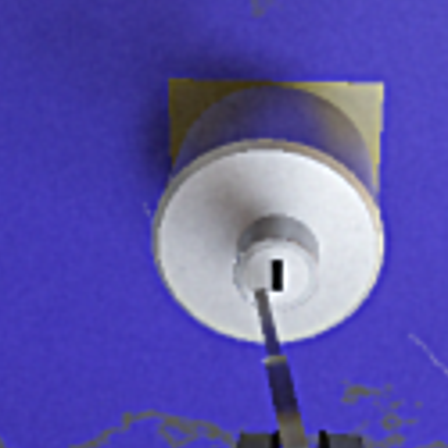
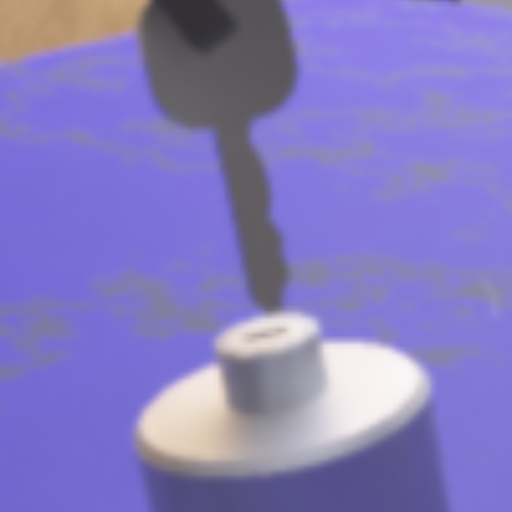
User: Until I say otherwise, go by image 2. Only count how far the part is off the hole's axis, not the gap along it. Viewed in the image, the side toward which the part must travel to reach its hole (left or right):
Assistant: Left
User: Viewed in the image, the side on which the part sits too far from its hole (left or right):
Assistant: Right
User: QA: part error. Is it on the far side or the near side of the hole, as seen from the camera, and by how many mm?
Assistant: Near side, 2.9 mm
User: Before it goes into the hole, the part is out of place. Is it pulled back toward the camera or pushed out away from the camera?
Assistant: Pulled back
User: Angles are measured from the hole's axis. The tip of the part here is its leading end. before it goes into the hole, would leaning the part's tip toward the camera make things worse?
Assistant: yes
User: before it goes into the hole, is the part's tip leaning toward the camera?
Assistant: yes
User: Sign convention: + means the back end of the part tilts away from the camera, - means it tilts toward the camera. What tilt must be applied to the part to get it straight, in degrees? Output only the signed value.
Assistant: -10
